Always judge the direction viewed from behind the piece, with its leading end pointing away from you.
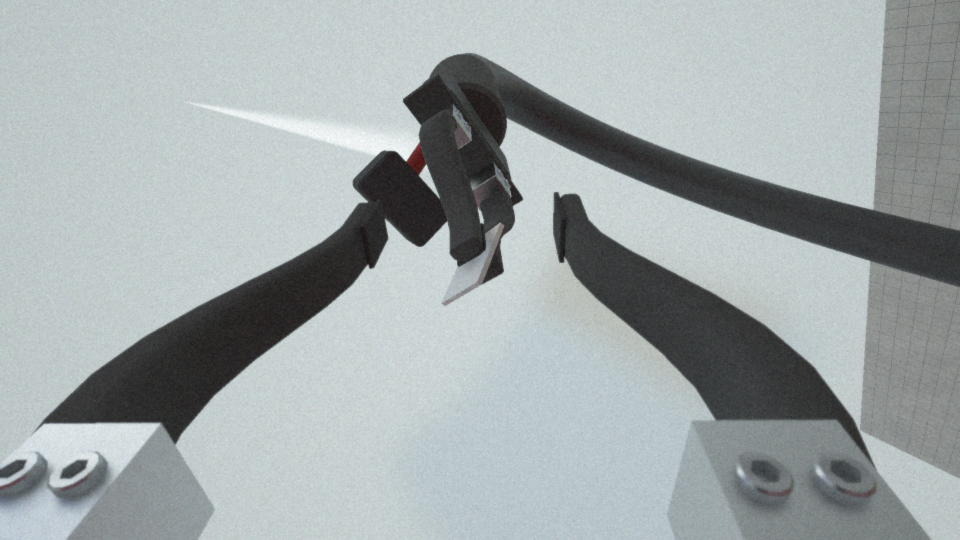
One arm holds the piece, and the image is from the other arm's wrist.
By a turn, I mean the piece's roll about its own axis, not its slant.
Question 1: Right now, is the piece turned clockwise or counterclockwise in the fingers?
clockwise
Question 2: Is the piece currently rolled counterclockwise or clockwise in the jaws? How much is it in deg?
clockwise, 17 degrees
